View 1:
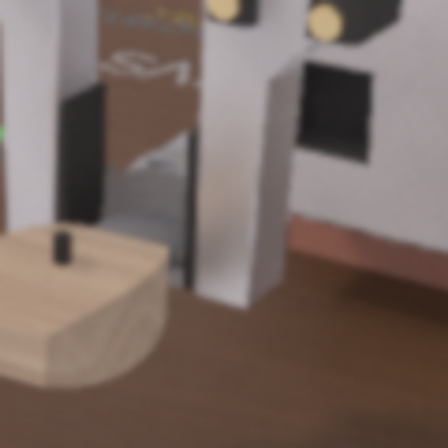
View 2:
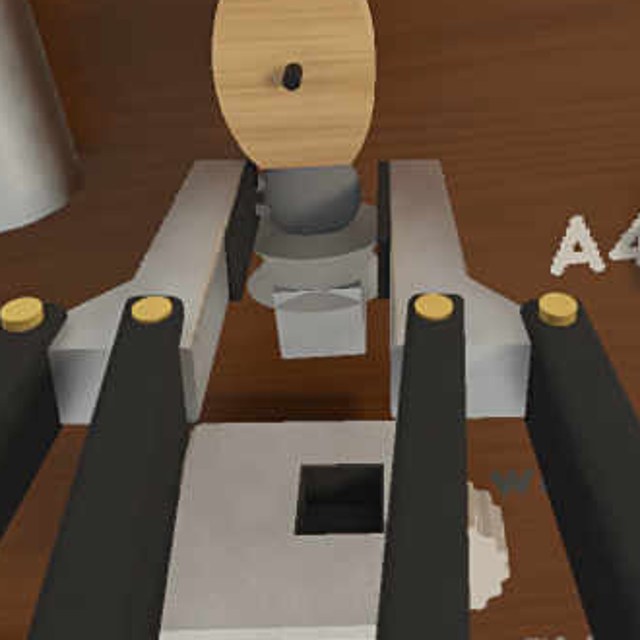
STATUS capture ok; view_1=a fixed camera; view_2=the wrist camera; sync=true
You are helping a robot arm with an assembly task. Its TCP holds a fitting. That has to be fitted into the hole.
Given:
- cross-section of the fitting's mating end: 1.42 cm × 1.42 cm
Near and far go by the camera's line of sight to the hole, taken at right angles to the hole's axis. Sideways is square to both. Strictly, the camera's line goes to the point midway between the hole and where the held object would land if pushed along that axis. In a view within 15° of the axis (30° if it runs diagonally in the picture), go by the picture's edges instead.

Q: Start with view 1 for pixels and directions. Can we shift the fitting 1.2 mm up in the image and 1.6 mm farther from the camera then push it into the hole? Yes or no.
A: No. Tilt the fitting's tail end 3 deg farther from the camera, pivoting on its leading end. Then make that move, and push it straight in.
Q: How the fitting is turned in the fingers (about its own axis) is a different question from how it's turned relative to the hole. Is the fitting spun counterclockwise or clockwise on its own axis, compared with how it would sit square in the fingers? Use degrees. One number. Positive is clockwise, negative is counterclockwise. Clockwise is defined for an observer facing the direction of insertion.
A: 0
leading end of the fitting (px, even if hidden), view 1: [226, 183]
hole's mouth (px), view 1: [327, 110]
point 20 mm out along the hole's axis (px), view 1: [275, 143]
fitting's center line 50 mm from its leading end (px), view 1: [69, 296]
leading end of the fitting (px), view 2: [326, 330]
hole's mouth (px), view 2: [341, 497]
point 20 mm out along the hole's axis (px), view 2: [339, 419]
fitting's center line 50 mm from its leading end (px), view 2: [298, 70]
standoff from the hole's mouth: 40.6 mm
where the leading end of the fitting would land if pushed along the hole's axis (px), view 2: [330, 498]
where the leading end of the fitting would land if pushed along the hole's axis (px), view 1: [338, 111]
